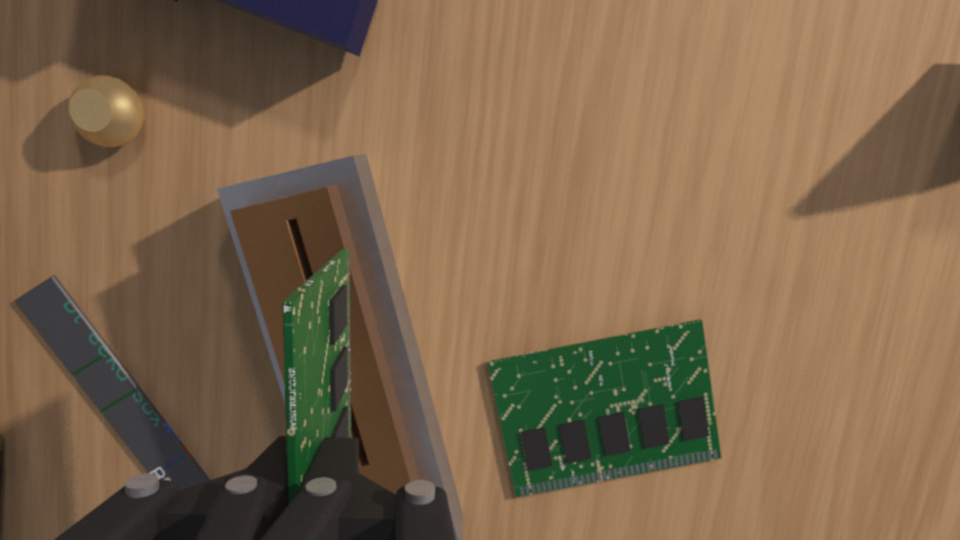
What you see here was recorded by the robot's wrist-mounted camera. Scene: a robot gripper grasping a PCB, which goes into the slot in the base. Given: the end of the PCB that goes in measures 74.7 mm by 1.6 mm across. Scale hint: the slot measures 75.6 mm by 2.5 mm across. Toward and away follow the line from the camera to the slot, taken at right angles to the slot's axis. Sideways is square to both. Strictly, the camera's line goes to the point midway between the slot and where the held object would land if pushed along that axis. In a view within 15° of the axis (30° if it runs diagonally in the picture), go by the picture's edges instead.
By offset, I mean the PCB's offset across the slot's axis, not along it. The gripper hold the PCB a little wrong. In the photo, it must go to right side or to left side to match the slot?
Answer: Left side
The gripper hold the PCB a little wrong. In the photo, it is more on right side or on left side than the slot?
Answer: Right side
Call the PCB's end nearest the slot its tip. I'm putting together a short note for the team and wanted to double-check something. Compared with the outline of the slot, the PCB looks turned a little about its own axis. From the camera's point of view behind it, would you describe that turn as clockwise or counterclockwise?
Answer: Clockwise
